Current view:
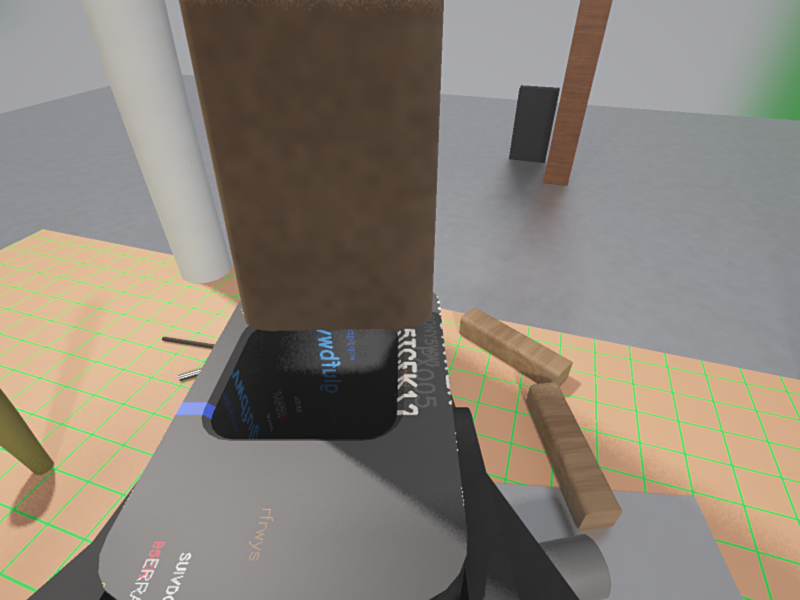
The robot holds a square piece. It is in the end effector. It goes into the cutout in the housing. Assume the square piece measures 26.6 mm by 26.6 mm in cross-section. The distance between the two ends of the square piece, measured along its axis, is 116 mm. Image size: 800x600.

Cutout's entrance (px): x=314, y=367
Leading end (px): x=345, y=285
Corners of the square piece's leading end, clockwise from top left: x=279, y=255, x=421, y=253, x=435, y=328, x=236, y=331
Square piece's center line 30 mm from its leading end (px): x=329, y=74
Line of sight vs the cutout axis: 49°
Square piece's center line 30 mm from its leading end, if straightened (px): x=325, y=75
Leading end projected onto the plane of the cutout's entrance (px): x=350, y=341
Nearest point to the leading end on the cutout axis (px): x=305, y=309
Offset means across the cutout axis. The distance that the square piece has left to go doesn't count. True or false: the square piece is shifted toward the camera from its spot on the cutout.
False
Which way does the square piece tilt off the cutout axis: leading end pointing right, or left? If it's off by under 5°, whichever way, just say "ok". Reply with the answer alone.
ok
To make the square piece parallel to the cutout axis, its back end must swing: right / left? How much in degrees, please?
Left, 1°
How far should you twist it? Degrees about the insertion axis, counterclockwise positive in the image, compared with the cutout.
-2
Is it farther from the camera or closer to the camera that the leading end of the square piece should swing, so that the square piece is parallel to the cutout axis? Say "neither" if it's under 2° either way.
Farther
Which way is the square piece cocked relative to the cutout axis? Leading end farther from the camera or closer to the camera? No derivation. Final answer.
Closer
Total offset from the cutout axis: 8.5 mm
